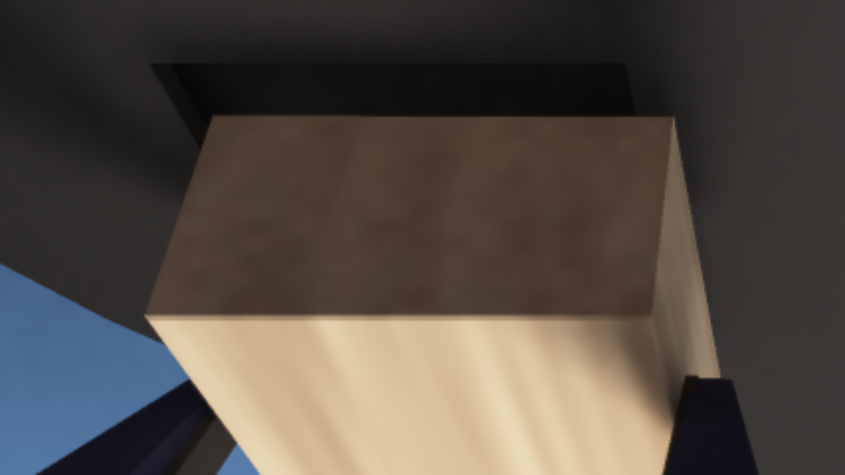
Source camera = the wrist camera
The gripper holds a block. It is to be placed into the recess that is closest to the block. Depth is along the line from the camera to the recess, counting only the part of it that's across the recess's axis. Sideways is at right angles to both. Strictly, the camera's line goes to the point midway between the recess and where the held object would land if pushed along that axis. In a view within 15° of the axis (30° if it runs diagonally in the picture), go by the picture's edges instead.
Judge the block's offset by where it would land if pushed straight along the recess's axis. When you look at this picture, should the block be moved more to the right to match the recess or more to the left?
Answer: left
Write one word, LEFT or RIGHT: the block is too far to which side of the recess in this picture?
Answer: RIGHT
